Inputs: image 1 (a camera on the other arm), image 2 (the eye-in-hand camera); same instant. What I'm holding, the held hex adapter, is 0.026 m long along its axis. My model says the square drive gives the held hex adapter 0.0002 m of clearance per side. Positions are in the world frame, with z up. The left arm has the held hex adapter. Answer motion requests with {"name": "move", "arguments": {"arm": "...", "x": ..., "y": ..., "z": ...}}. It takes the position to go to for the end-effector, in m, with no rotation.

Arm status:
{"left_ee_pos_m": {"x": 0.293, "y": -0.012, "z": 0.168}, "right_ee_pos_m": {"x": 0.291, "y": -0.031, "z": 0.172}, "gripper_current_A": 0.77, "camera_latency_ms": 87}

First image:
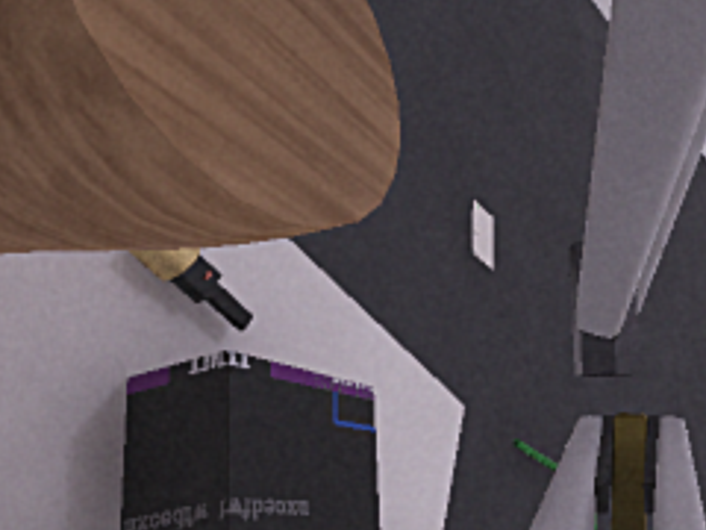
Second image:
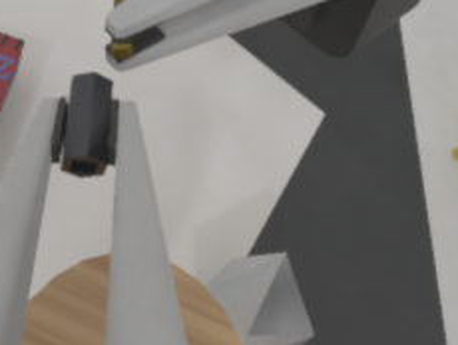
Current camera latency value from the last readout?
87 ms

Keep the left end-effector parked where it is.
{"name": "move", "arguments": {"arm": "left", "x": 0.293, "y": -0.012, "z": 0.168}}
